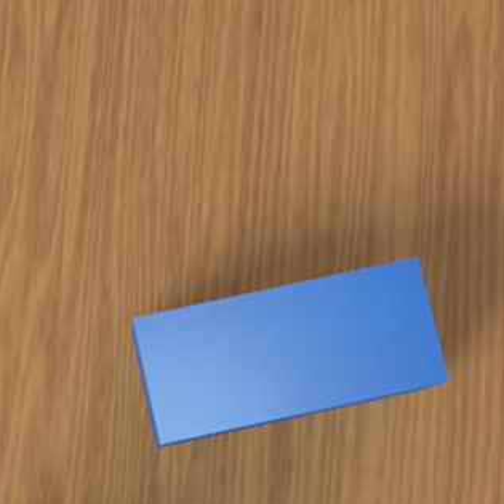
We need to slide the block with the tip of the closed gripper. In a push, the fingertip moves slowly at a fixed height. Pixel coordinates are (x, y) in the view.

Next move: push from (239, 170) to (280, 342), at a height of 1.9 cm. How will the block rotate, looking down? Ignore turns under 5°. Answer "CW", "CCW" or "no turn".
no turn
